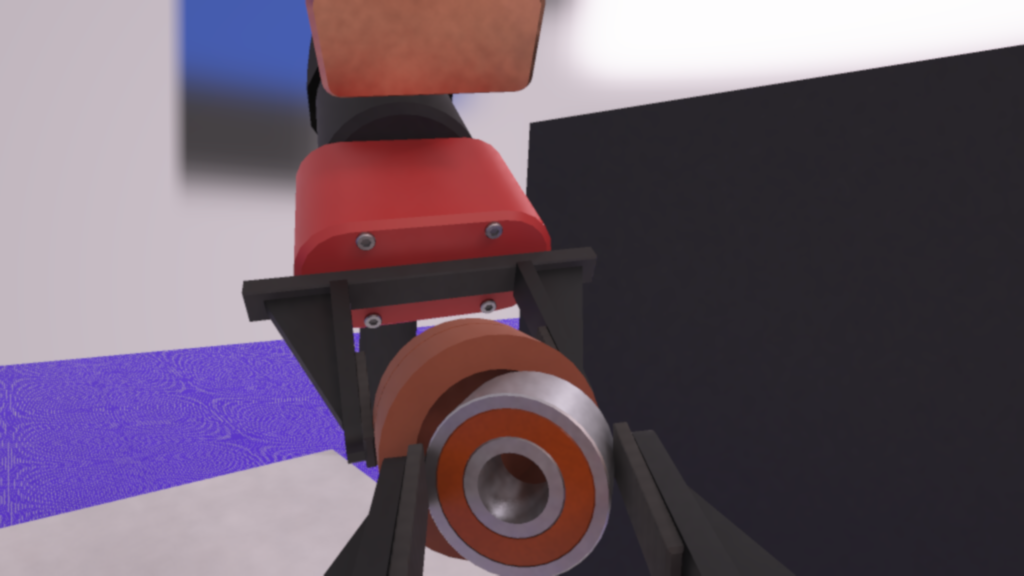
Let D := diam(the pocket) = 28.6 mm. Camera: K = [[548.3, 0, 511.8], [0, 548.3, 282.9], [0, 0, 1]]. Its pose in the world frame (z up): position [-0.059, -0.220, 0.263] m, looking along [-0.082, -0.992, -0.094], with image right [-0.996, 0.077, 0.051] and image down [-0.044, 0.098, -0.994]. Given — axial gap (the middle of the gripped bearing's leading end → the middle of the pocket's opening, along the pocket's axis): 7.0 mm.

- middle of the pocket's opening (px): (496, 448)
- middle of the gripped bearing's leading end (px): (530, 453)
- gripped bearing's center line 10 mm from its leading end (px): (517, 479)
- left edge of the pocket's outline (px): (415, 457)
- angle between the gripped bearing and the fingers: 24°
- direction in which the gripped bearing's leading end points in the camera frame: [0.23, -0.09, 0.97]
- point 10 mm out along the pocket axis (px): (512, 470)
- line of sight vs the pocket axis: 25°
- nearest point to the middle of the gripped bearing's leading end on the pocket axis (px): (507, 463)
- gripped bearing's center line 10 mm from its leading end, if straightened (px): (552, 477)
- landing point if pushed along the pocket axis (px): (518, 438)
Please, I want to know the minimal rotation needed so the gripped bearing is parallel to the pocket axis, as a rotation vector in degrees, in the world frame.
[3, -1, 30]
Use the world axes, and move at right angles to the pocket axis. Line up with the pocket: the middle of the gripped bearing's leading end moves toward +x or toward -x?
+x
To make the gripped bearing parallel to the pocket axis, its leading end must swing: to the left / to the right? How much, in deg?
30° left
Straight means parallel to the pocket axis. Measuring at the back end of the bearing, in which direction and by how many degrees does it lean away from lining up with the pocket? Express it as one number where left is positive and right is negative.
+30°
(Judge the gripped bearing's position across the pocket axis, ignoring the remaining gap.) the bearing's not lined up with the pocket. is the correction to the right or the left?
to the left
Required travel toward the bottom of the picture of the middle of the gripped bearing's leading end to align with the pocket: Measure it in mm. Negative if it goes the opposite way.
1
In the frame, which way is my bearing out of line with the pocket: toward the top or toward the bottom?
top
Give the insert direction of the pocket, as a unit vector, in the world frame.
[0.20, -0.98, -0.04]
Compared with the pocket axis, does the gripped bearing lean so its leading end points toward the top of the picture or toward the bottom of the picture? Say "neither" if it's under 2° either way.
neither
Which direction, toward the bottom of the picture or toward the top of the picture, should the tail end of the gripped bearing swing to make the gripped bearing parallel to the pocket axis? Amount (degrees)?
1° up
